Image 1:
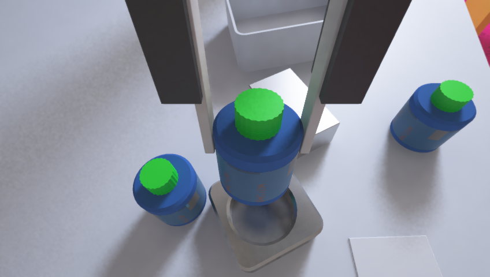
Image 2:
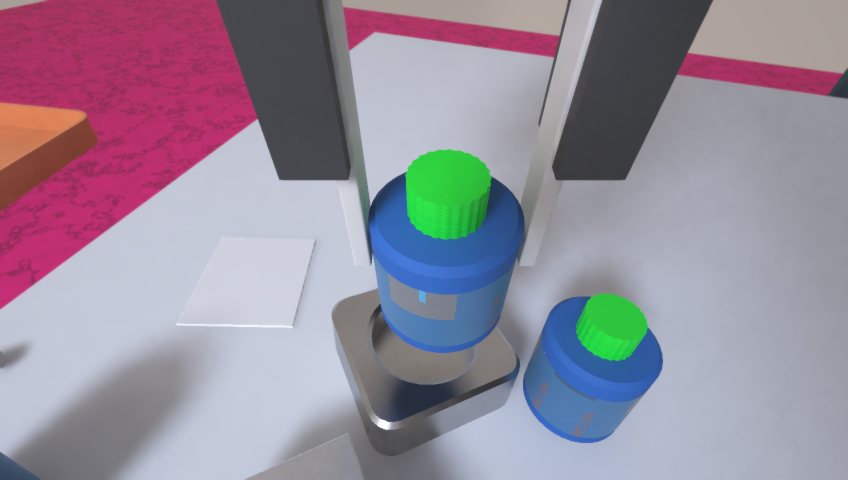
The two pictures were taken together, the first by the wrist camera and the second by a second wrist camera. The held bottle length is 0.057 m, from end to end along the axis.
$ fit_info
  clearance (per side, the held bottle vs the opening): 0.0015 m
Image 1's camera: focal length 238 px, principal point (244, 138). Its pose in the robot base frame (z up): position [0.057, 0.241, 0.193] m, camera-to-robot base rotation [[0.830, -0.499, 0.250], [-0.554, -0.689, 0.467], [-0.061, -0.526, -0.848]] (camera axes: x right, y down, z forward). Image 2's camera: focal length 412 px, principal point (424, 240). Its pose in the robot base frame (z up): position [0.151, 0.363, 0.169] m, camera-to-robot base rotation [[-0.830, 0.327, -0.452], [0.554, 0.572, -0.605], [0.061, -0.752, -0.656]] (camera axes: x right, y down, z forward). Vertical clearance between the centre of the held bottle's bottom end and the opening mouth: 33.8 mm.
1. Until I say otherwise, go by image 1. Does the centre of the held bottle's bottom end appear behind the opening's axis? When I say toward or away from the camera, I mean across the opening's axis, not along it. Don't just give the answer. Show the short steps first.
Image 1: bottom at (254, 174), opening at (261, 207)
Image 2: bottom at (441, 298), opening at (425, 331)
Let g be the gap along the axis, d the offset away from image 1's camera, and s the offset to the right in image 1
s ≈ -3.4 mm
In image 1 it looks 19.4 mm out along the axis: 0.27 g + 0.96 d + 0.03 s = 19.4
In image 2 it looks 11.7 mm out along the axis: 0.6 g - 0.8 d - 0.08 s = 11.7
Solving: g = 33.6 mm, d = 10.9 mm
Answer: Yes
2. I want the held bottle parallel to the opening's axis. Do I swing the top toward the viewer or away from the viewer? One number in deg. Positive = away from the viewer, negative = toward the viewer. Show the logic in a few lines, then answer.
If it were straight, the held bottle would be seen about 23° from end-on
It's seen about 32° from end-on
Its top leans 32 - 23 = 9° away from the viewer, so its bottom points toward the viewer
Answer: -9
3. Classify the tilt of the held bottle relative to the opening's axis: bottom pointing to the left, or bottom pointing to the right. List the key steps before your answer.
Bottom at (254, 174)
50 mm back along its center line: (258, 114)
If it were straight, that would be at (252, 128)
The difference has a component of 7.0 px to the right
At about 2.28 px/mm, that's 7.0 / 2.28 = 3.1 mm
Its top leans asin(3.1 / 50) = 4° that way, so its bottom points to the left
Answer: Left
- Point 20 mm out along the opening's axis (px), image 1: (261, 198)
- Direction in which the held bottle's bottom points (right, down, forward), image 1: [0.00, 0.65, 0.76]
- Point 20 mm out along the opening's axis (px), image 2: (428, 300)
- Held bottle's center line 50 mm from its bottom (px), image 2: (447, 195)
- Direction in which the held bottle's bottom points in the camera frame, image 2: [0.00, 0.65, 0.76]
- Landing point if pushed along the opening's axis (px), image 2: (433, 353)
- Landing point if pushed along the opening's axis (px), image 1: (256, 192)
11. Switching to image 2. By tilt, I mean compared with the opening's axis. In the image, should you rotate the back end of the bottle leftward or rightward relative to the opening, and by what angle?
Rightward, 3°
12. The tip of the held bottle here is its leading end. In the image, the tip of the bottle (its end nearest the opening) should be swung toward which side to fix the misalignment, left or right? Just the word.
left
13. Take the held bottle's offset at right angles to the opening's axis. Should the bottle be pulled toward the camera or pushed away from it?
pushed
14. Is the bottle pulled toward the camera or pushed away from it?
pulled
